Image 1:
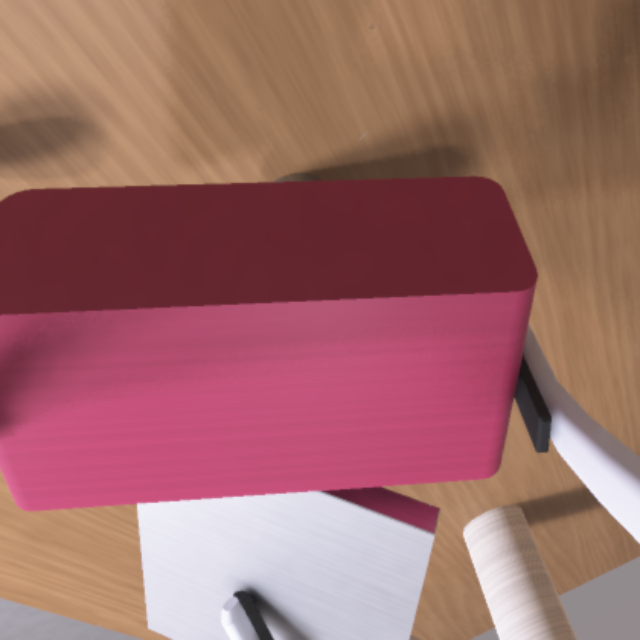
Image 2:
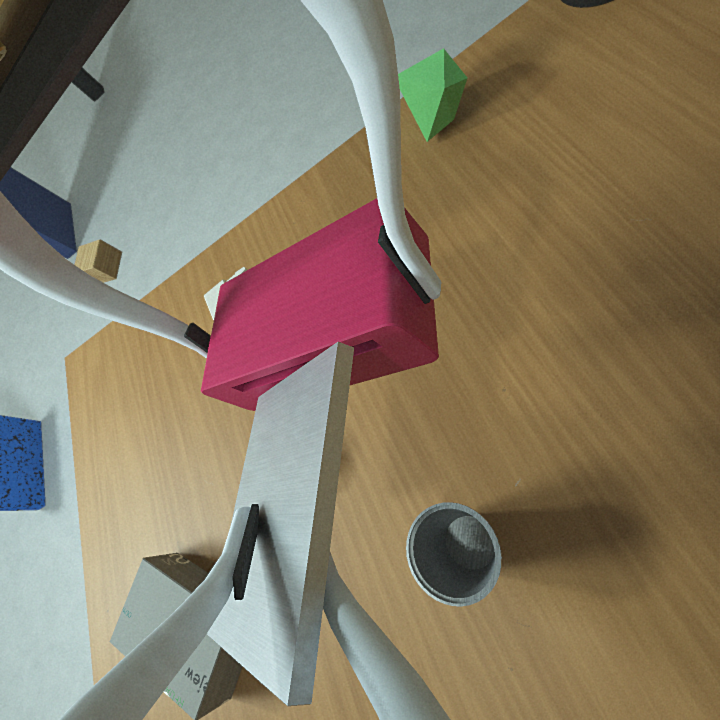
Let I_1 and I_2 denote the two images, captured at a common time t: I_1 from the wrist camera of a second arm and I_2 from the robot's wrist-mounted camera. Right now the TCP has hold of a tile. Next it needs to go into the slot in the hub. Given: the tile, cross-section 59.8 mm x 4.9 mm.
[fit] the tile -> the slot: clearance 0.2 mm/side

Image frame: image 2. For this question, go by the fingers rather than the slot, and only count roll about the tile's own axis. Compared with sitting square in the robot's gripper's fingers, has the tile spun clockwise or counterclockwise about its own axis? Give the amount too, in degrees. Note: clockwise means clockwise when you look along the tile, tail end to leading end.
Clockwise, 28°
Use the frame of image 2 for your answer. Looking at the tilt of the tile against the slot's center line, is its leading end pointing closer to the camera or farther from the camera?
Closer
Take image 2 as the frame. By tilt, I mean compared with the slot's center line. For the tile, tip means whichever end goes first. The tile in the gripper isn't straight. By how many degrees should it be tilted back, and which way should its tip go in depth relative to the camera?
2°, tip away from the camera
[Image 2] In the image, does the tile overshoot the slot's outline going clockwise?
No.
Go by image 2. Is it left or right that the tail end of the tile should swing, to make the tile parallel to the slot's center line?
Right
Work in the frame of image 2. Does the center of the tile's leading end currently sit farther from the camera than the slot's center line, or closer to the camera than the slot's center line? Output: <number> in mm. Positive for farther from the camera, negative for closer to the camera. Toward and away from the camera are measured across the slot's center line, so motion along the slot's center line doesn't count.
0
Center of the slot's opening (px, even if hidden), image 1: (279, 454)
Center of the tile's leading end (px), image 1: (279, 462)
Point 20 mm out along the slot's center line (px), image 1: (284, 516)
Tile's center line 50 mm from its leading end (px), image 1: (269, 610)
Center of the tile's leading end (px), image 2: (298, 376)
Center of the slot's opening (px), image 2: (298, 369)
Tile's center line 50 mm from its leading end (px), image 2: (267, 549)
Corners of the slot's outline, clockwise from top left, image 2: (231, 387), (372, 339), (383, 346), (243, 392)
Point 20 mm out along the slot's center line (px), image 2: (294, 430)
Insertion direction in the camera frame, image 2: [0.01, -0.90, 0.44]
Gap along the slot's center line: 2 mm
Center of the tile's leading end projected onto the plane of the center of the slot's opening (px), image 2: (298, 369)
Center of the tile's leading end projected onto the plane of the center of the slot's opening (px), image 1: (278, 455)
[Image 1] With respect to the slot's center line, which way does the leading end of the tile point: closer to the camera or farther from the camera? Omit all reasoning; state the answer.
Farther
